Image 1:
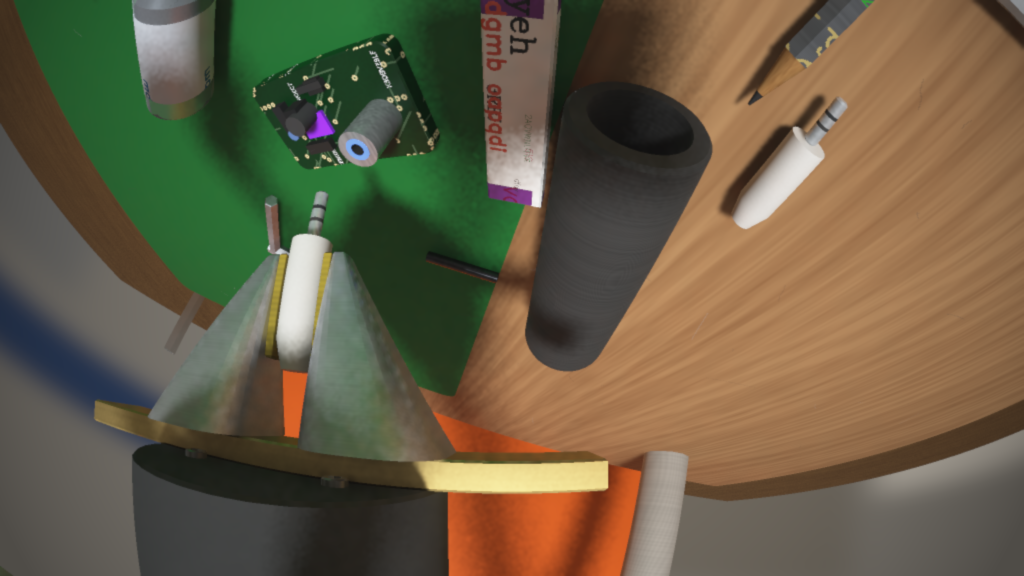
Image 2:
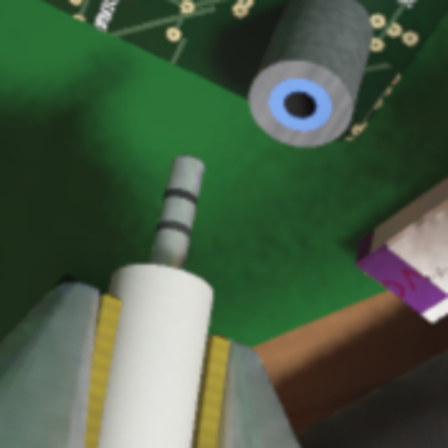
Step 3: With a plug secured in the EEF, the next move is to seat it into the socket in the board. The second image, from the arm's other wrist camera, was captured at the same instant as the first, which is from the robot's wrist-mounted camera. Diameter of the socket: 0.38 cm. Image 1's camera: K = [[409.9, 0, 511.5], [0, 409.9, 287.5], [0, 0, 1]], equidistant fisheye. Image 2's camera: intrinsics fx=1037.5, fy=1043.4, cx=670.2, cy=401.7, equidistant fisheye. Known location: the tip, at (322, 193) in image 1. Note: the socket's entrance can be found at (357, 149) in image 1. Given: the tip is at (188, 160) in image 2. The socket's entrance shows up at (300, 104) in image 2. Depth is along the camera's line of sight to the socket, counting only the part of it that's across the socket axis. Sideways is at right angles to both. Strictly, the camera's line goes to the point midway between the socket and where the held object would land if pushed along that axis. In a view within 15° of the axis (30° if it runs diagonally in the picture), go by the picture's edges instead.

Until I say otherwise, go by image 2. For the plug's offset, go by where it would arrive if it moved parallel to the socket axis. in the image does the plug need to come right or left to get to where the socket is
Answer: right
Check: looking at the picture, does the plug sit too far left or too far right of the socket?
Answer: Too far left
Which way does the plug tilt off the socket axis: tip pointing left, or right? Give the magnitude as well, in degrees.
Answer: Left, 7.5°
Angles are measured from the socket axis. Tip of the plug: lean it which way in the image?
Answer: Right
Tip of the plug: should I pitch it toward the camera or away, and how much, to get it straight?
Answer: Away, 18.7°
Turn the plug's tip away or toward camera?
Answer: away
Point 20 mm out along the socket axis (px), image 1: (317, 206)
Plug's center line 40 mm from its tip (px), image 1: (296, 349)
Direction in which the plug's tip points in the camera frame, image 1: [0.00, -0.95, 0.31]
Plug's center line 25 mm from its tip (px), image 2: (143, 397)
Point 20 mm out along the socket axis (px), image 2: (260, 231)
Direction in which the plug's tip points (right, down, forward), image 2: [0.00, -0.95, 0.31]
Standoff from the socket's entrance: 0.010 m
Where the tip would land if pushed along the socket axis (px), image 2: (214, 100)
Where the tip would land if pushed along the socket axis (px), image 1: (341, 166)
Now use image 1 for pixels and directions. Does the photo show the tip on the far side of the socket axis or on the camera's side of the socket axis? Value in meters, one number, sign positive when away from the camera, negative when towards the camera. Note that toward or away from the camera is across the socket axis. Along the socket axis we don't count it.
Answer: +0.010
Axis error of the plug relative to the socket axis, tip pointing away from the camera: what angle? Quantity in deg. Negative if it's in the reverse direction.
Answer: -0.9
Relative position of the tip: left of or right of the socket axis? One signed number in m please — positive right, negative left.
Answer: -0.001
